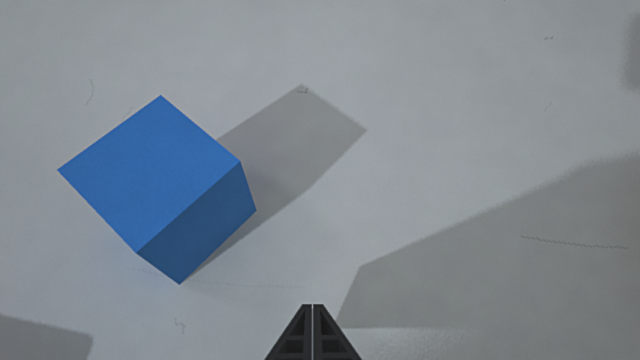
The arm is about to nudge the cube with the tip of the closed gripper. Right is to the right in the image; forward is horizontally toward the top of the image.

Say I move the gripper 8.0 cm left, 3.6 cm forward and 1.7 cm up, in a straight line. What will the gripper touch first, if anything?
The cube

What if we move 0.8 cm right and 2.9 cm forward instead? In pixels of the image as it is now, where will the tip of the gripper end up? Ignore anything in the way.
[339, 232]
